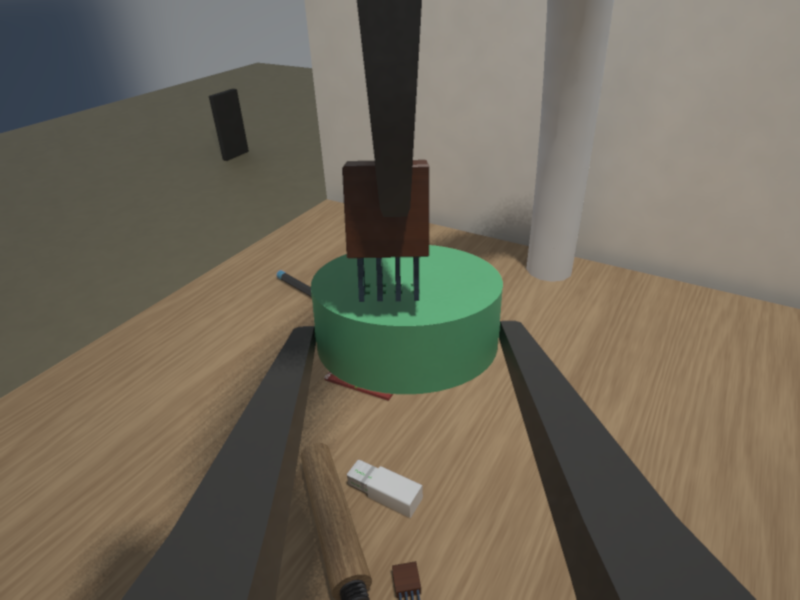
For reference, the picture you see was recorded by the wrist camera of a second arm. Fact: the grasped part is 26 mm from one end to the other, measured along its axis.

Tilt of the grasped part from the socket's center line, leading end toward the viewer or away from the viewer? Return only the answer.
toward
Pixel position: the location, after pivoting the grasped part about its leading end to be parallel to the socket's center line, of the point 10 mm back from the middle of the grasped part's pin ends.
[388, 249]
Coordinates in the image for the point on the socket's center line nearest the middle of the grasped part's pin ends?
[390, 273]
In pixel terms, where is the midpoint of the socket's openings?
[390, 288]
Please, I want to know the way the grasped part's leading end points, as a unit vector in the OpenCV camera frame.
[0.02, 0.93, 0.36]
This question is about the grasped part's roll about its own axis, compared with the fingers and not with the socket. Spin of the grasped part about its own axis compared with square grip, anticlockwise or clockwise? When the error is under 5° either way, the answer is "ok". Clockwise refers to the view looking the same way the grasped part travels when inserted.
ok
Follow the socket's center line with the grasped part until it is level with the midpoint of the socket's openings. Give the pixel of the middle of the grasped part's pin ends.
[389, 313]
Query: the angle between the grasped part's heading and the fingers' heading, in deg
1.9
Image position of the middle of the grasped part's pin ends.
[389, 297]
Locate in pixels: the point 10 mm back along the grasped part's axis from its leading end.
[388, 247]
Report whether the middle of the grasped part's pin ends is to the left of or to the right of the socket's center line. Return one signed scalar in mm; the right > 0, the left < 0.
-0.3
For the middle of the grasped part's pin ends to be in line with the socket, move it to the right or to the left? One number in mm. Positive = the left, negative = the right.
-0.3
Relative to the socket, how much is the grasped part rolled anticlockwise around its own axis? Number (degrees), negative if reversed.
-1.2
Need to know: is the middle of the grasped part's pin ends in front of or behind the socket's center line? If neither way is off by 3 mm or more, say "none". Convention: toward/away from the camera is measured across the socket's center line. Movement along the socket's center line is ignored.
in front
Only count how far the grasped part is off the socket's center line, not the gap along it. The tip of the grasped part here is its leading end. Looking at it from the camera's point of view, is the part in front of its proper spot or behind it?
front
